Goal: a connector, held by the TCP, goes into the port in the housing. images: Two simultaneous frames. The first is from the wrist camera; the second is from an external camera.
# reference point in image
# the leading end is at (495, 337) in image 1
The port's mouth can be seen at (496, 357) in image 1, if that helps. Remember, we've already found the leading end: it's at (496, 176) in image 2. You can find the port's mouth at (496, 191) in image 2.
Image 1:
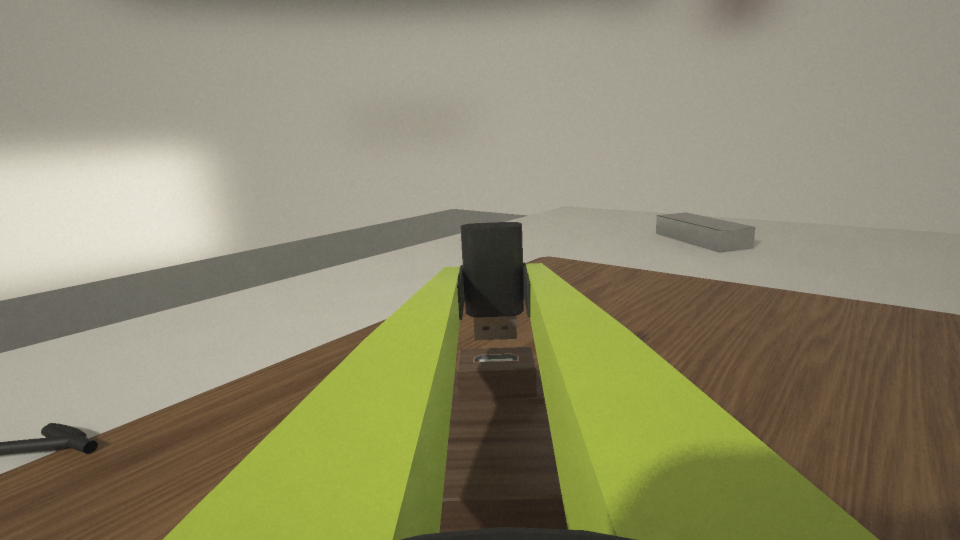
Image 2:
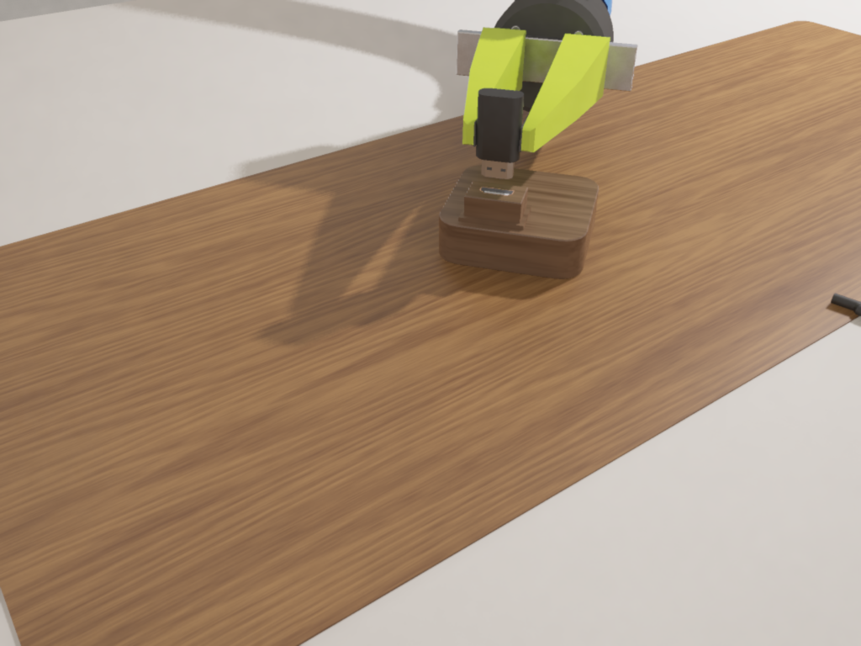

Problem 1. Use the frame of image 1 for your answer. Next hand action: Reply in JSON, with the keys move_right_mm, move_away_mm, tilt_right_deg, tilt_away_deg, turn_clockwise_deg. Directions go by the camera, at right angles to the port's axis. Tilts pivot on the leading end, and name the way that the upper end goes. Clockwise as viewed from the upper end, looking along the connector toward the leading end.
{"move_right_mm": -0.2, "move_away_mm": 0.0, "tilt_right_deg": 0, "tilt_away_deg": 0, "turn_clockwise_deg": 0}
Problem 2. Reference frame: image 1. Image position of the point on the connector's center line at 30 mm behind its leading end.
(492, 250)
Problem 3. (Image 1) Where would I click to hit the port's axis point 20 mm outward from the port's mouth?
(493, 302)
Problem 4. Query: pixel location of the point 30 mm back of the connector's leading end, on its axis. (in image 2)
(500, 111)
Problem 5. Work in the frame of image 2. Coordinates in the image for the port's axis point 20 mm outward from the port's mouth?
(498, 150)
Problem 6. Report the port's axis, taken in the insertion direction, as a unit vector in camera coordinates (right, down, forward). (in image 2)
[0.00, 0.81, 0.59]
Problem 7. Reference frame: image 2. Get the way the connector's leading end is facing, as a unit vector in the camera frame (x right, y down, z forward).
[0.00, 0.81, 0.59]
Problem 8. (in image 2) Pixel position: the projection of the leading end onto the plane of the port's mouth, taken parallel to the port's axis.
(496, 191)
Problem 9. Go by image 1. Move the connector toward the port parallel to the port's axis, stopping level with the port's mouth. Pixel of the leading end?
(496, 357)
